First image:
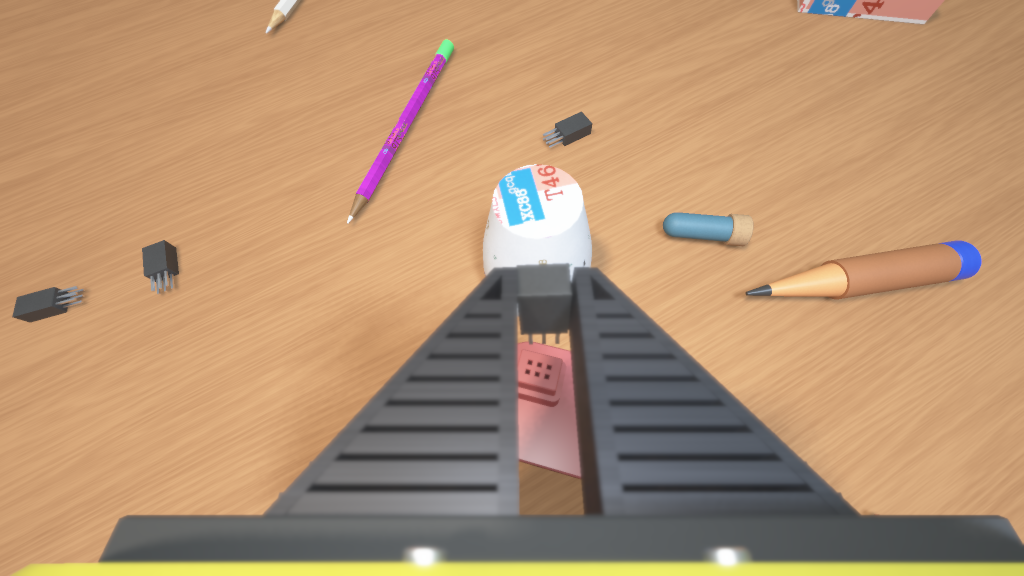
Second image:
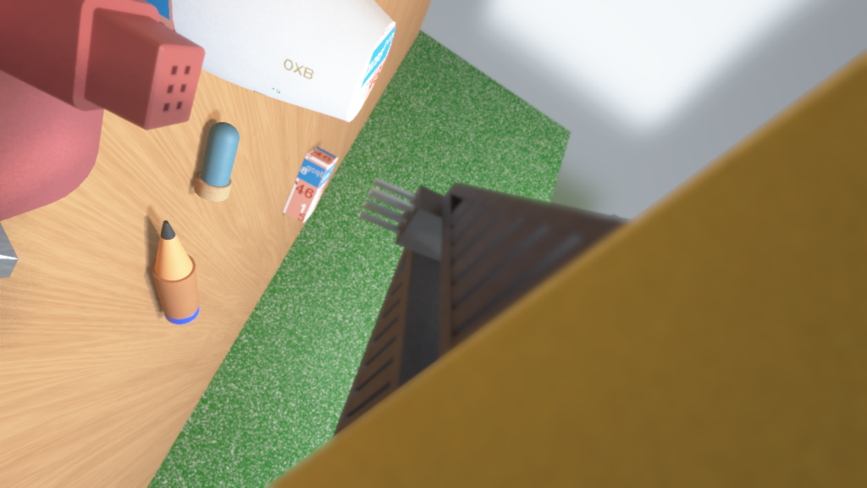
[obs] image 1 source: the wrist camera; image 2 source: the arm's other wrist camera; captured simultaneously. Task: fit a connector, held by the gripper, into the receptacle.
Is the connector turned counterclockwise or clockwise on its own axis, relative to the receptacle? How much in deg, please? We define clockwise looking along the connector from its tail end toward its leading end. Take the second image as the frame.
15° counterclockwise
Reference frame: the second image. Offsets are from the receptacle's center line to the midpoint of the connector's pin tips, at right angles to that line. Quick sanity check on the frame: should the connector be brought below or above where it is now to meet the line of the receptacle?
Above
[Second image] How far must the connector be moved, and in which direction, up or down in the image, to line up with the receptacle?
1.1 mm up
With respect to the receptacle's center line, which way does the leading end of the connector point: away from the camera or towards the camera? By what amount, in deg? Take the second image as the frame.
6° towards
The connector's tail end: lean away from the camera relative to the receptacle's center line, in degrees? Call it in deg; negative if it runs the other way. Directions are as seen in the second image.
6
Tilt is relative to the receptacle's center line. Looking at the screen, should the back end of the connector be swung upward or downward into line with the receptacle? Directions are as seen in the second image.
downward
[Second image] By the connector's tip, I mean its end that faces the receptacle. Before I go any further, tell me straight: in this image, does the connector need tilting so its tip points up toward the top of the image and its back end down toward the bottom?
Yes
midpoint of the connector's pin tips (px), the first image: (543, 336)
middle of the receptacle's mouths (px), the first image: (538, 369)
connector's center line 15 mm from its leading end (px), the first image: (543, 308)
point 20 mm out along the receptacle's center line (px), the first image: (539, 354)
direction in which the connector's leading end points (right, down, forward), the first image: [0.07, 0.54, 0.84]
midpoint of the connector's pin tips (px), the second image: (367, 197)
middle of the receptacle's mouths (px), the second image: (177, 89)
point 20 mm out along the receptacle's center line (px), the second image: (281, 145)
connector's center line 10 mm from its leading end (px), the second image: (410, 216)
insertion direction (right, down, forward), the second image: [-0.86, -0.46, -0.21]
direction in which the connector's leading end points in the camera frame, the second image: [-0.88, -0.35, -0.31]
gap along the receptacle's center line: 39.1 mm
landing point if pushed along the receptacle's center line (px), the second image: (176, 94)
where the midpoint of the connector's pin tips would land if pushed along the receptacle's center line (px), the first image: (541, 370)
